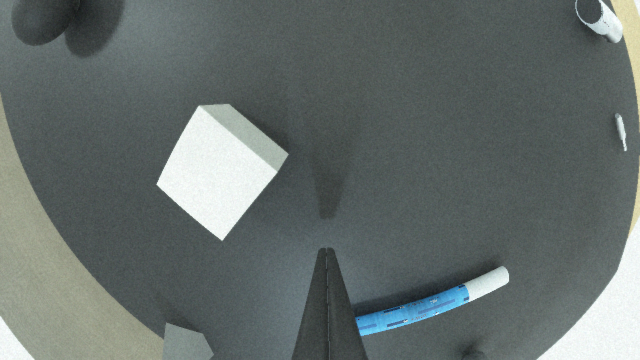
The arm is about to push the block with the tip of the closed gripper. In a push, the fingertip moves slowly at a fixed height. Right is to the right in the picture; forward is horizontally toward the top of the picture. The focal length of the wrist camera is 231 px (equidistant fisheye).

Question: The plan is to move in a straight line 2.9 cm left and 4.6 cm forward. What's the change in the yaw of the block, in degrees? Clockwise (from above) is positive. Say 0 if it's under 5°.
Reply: -12

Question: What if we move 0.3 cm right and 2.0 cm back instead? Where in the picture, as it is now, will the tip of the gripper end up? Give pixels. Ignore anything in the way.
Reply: (331, 278)
